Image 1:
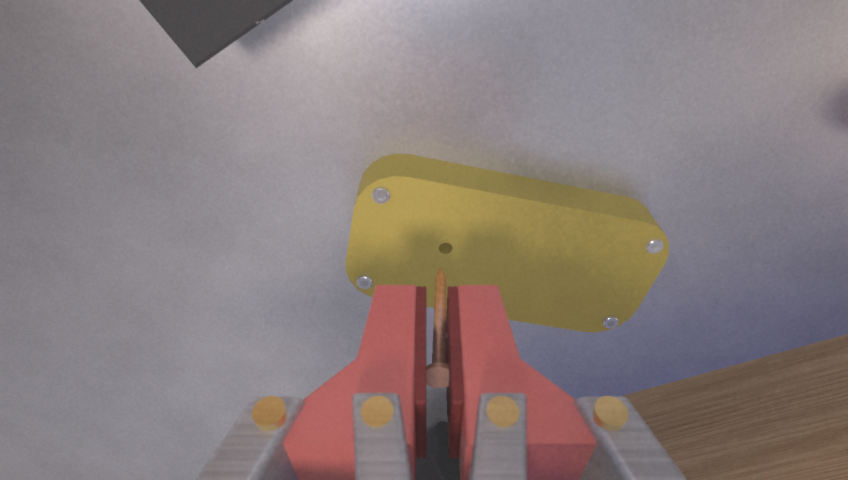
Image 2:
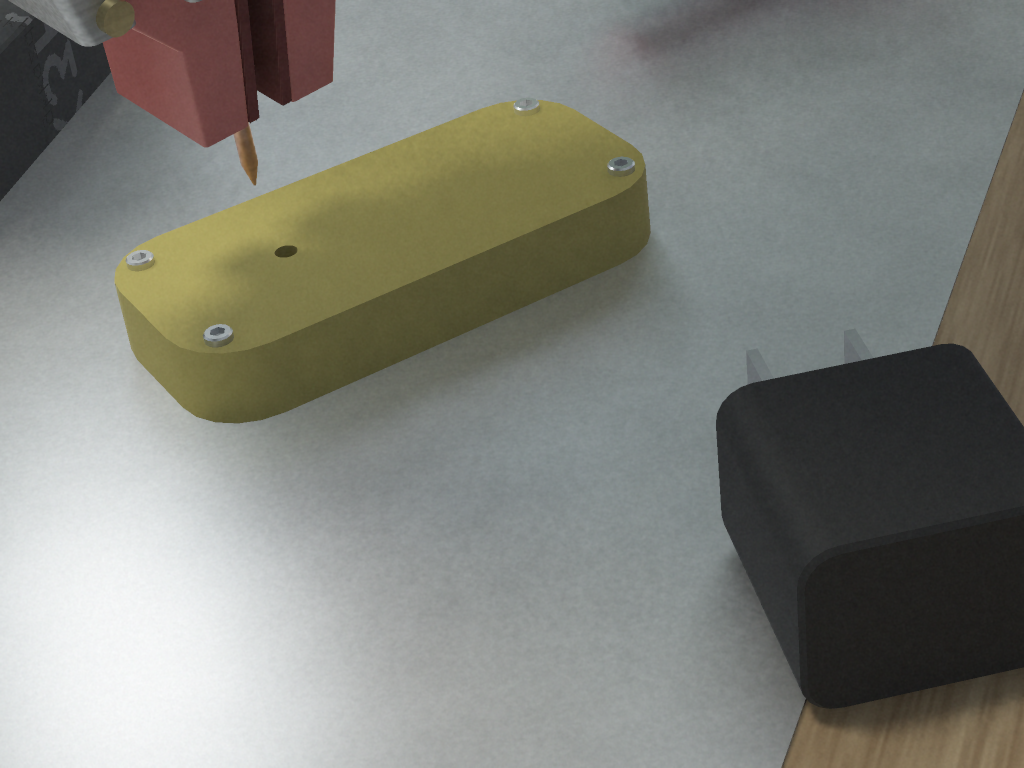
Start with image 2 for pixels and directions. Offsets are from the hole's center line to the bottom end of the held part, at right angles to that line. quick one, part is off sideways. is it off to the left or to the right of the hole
to the left
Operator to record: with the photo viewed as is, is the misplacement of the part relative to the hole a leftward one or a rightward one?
Leftward
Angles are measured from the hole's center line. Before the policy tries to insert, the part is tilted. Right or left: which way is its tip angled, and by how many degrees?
Right, 2 degrees
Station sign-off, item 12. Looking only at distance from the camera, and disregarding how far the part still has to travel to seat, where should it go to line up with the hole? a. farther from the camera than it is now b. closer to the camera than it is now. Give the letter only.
b
